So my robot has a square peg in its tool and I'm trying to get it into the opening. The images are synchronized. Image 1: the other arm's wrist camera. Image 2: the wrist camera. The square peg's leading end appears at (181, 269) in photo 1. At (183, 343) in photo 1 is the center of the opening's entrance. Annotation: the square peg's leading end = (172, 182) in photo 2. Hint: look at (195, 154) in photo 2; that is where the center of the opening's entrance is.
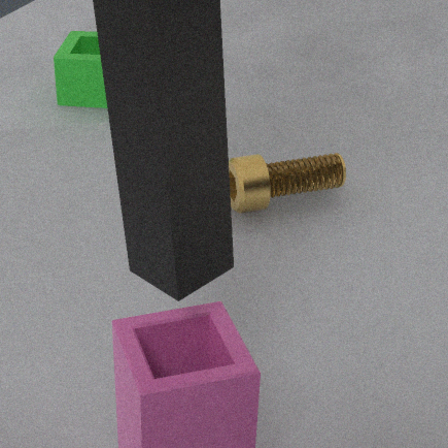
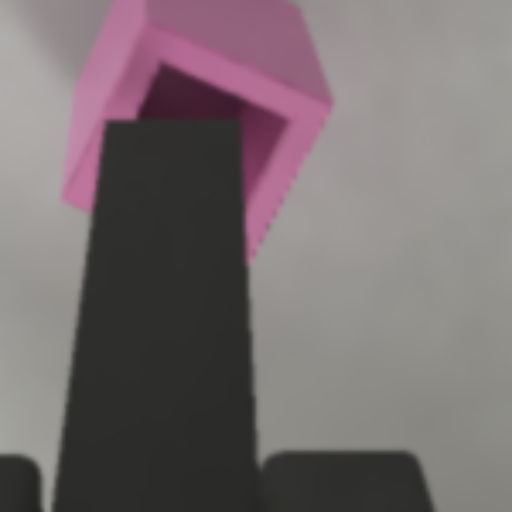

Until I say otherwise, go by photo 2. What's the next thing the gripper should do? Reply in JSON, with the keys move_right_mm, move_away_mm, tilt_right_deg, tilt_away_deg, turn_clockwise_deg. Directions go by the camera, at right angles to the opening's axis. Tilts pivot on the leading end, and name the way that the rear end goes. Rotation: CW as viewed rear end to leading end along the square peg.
{"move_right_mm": 2.4, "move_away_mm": 1.9, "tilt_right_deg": 2, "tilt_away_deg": -4, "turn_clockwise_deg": 26}
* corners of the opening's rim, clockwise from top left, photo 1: (134, 326), (209, 313), (235, 362), (154, 377)
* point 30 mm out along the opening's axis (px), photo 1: (184, 189)
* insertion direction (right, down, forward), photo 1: [0.05, 0.79, 0.61]
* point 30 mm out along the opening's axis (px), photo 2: (206, 269)
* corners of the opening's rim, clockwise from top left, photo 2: (162, 62), (290, 120), (227, 241), (103, 186)
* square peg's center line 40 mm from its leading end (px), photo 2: (163, 412)
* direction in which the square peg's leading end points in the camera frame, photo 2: [0.05, -0.51, 0.86]
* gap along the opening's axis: 13.4 mm
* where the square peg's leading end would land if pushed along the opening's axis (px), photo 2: (170, 137)
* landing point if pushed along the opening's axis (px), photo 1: (181, 332)
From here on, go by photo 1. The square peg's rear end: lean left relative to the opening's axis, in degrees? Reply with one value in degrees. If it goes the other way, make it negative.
5
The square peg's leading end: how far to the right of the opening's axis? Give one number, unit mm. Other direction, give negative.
-0.4
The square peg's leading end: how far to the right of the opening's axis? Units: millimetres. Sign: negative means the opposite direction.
-0.4
